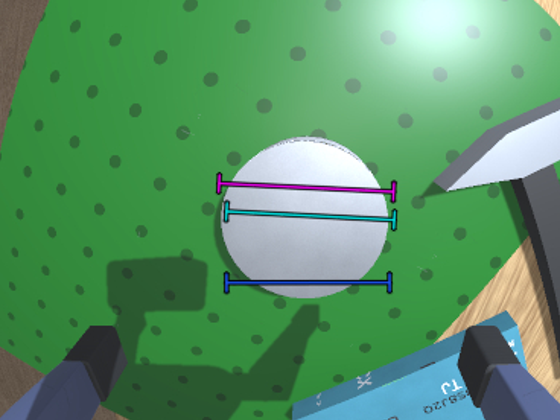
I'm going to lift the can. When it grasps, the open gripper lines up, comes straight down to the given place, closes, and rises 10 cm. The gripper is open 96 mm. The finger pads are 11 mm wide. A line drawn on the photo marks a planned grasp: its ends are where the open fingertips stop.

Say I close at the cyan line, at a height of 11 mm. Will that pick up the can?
Yes.
